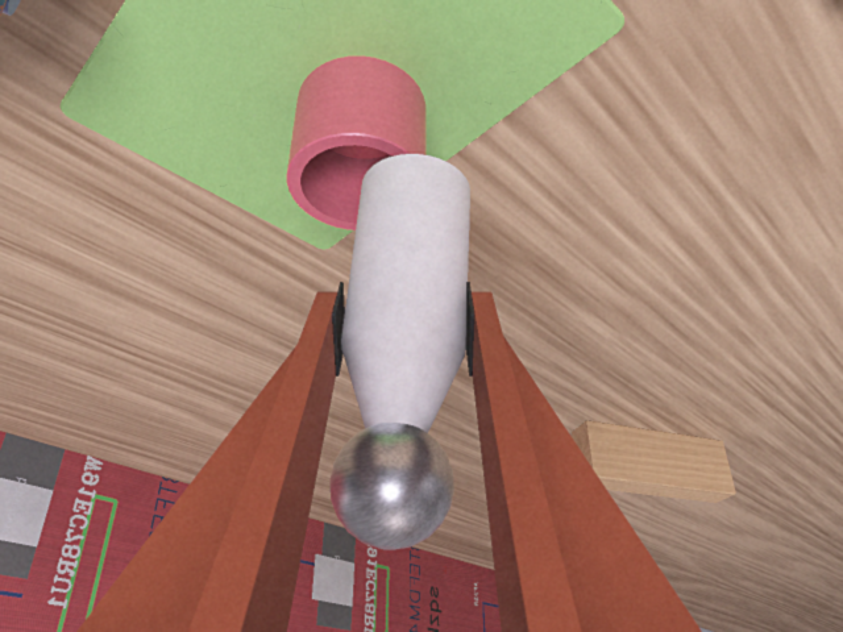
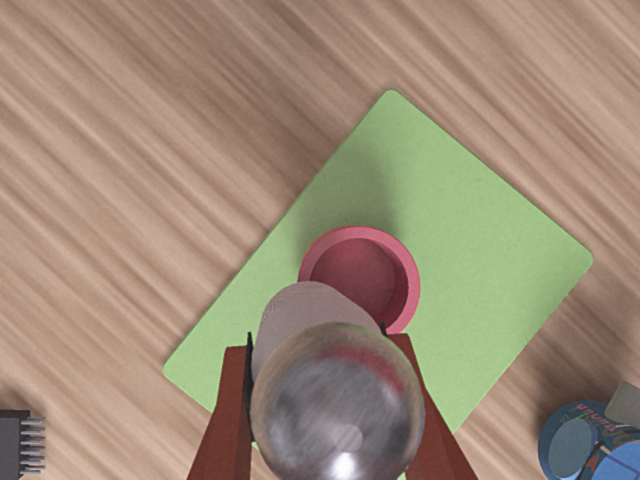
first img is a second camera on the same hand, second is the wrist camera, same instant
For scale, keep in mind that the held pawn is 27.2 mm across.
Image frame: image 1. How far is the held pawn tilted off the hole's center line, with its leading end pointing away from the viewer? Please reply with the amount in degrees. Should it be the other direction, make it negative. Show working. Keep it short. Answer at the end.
If it were straight, the held pawn would be seen about 47° from end-on
It's seen about 50° from end-on
Its tail end leans 50 - 47 = 3° away from the viewer, so its leading end points toward the viewer
Answer: -3
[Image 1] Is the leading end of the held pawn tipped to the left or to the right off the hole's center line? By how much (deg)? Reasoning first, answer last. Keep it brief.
Leading end at [416, 190]
50 mm back along its center line: [401, 371]
If it were straight, that would be at [415, 367]
The difference has a component of 13.2 px to the left
At about 4.7 px/mm, that's 13.2 / 4.7 = 2.8 mm
Its tail end leans asin(2.8 / 50) = 3° that way, so its leading end points to the right
Answer: 3° right
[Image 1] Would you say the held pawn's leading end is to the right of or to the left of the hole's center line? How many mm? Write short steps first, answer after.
Leading end at [416, 190], hole at [356, 186]
Gap along the axis ≈ 10.1 mm
Pushed straight in, it lands at [416, 161]
Its miss has a component of 58.3 px to the right
Scale that way ≈ 3.8 px/mm
Offset = 58.3 / 3.8 = 15.3 mm
Answer: 15.3 mm right
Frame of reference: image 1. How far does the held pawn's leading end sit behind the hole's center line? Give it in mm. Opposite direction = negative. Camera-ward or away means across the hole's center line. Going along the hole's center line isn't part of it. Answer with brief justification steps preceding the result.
Leading end at [416, 190], hole at [356, 186]
Gap along the axis ≈ 10.1 mm
Pushed straight in, it lands at [416, 161]
Its miss has a component of 28.0 px toward the viewer
Scale that way ≈ 2.69 px/mm
Offset = 28.0 / 2.69 = 10.4 mm
Answer: -10.4
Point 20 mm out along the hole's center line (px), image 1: [353, 245]
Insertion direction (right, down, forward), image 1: [0.00, -0.84, 0.54]
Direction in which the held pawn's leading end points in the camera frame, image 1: [0.06, -0.86, 0.50]
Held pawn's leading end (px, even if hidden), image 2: [308, 329]
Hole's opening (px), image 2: [358, 287]
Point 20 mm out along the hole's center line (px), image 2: [366, 297]
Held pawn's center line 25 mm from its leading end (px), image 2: [313, 345]
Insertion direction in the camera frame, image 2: [-0.02, -0.03, 1.00]
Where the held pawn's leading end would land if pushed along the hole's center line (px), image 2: [308, 322]
